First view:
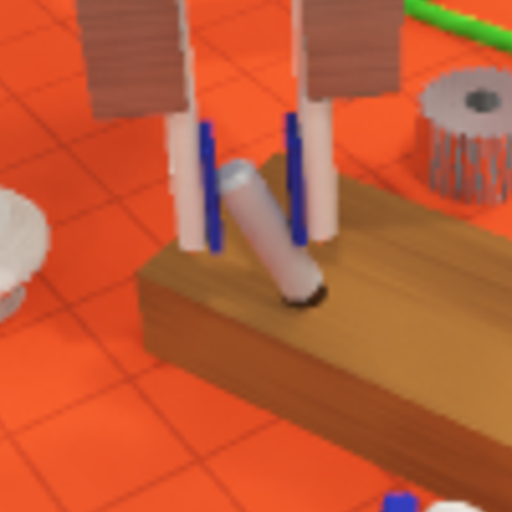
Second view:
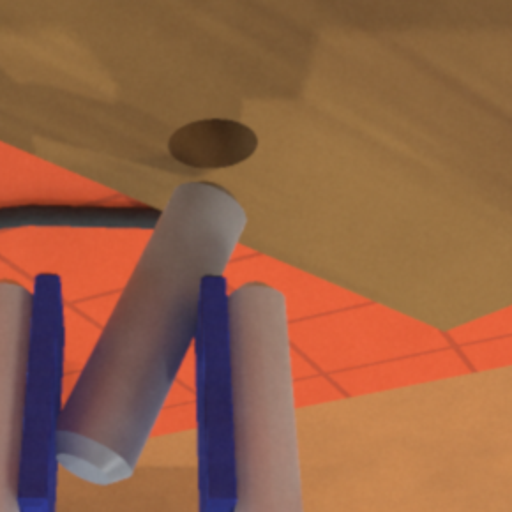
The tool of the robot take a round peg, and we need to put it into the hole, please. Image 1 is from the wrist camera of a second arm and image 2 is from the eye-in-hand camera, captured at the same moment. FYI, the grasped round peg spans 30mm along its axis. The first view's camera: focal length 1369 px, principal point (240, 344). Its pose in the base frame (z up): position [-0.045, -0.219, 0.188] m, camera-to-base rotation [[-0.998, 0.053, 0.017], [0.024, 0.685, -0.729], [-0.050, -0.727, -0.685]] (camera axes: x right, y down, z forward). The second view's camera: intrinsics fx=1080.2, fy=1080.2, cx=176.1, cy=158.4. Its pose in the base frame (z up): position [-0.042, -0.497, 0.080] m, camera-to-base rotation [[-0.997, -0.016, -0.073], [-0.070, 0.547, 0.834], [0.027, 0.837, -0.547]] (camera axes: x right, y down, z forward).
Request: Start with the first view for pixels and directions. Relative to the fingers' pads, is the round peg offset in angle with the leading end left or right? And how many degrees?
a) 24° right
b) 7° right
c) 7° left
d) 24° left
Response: a
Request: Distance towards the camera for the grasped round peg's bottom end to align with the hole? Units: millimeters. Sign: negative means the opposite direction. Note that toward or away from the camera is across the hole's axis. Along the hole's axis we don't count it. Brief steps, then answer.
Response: The first view: leading end at (306, 289), hole at (303, 293)
The second view: leading end at (214, 197), hole at (212, 144)
Let g be the gap along the axis, d the offset away from the first view's camera, and s the offset to the right in the first view
s ≈ 0.5 mm
In the first view it looks 0.7 mm out along the axis: 0.75 g + 0.66 d = 0.7
In the second view it looks 5.2 mm out along the axis: 0.83 g - 0.55 d + 0.09 s = 5.2
Solving: g = 3.9 mm, d = -3.4 mm
Answer: -3.4
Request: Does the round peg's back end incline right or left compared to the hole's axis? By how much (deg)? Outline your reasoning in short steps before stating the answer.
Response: Leading end at (306, 289)
20 mm back along its center line: (256, 211)
If it were straight, that would be at (304, 201)
The difference has a component of 48.4 px left
At about 5.83 px/mm, that's 48.4 / 5.83 = 8.3 mm
Its back end leans asin(8.3 / 20) = 25° that way, so its leading end points right
Answer: 25° left
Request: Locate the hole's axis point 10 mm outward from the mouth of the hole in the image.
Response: (302, 251)
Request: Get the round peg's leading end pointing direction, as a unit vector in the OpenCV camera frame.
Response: [0.46, 0.65, 0.61]
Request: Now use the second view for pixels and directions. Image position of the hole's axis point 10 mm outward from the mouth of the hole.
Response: (217, 233)
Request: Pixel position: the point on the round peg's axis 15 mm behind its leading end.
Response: (153, 323)
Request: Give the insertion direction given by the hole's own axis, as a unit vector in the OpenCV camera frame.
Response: [-0.03, -0.84, 0.55]
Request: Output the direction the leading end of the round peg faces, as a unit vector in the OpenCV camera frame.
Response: [0.39, -0.75, 0.54]
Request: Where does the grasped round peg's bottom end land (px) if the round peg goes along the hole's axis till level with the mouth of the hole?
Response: (212, 164)
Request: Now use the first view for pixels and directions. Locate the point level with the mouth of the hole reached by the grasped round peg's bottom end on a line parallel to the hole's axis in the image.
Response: (306, 305)
